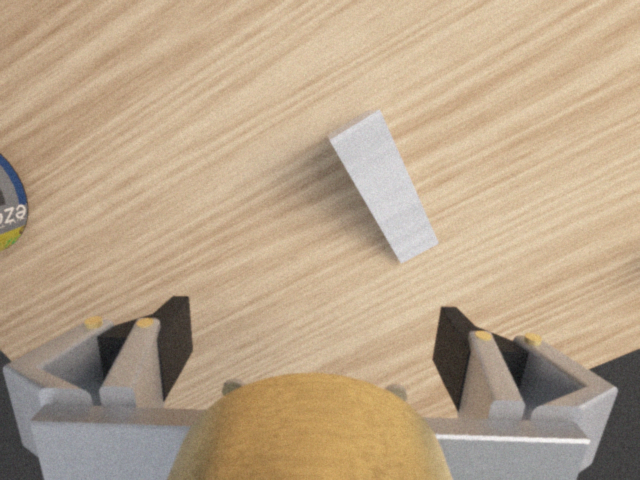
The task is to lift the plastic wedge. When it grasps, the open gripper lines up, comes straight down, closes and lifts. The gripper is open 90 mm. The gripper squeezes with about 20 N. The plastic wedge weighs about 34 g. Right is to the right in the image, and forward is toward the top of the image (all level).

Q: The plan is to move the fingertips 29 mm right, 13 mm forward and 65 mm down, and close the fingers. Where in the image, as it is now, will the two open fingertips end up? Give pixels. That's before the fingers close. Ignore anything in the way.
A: (284, 235) and (457, 243)

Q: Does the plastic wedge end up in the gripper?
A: No.
